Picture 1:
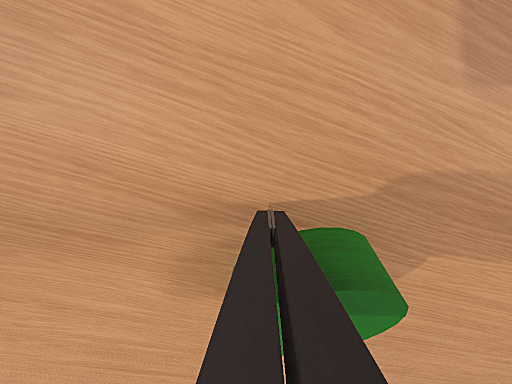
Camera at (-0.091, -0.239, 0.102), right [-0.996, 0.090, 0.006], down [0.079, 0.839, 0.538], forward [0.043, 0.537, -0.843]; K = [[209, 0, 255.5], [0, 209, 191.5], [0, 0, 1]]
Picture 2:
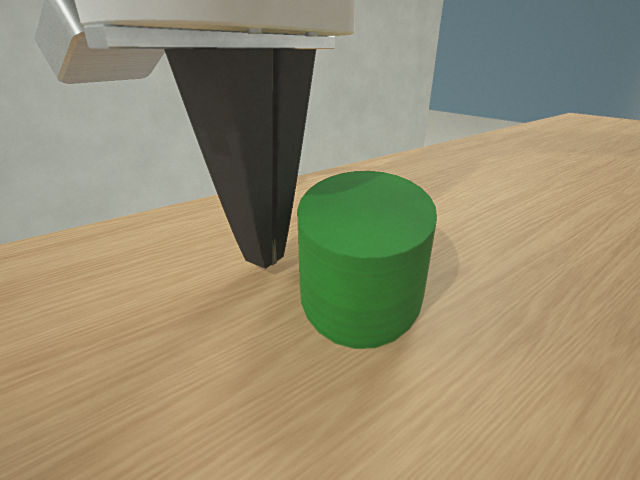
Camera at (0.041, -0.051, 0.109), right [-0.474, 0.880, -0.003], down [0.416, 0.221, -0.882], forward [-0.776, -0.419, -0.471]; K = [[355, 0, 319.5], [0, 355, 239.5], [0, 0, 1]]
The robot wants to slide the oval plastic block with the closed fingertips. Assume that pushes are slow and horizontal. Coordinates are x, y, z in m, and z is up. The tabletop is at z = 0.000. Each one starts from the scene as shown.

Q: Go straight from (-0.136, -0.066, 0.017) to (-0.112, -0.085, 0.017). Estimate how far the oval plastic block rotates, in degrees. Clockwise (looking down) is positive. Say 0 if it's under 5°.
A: 25

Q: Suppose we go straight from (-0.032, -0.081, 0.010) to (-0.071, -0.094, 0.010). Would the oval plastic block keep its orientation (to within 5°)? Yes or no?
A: Yes

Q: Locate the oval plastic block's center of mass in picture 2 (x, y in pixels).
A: (363, 242)

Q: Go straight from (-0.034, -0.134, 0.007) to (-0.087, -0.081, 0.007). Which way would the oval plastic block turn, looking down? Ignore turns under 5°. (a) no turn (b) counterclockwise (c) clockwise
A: b

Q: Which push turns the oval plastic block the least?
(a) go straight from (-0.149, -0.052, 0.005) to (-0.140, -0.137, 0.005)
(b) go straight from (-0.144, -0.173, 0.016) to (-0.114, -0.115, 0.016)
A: (b)

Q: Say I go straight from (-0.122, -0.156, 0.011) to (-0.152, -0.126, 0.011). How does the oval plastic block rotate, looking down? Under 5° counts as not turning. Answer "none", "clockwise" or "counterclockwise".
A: clockwise

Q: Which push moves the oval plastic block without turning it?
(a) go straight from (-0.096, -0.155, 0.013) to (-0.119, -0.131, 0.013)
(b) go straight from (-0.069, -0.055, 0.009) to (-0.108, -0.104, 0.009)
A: (b)

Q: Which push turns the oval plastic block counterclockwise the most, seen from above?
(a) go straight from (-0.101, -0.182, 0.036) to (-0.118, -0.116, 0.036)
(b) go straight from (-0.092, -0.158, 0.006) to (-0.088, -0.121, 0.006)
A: (b)

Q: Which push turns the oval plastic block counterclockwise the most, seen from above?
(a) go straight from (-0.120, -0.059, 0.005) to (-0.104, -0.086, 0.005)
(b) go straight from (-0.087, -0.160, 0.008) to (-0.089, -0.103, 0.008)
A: (b)
